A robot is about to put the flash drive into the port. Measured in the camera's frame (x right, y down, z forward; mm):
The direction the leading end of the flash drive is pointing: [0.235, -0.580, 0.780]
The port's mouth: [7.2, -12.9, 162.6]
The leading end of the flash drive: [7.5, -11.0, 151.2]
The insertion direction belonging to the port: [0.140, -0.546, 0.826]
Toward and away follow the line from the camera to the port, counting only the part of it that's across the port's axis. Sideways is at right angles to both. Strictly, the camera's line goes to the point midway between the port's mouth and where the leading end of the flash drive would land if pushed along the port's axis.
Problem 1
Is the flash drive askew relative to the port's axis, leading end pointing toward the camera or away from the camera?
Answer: toward
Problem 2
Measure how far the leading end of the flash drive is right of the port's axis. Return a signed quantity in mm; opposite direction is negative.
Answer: 1.1
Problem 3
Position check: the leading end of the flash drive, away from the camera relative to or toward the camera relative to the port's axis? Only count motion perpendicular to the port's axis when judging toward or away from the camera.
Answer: toward
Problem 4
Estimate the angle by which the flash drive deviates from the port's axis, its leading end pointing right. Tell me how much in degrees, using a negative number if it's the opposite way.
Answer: 5
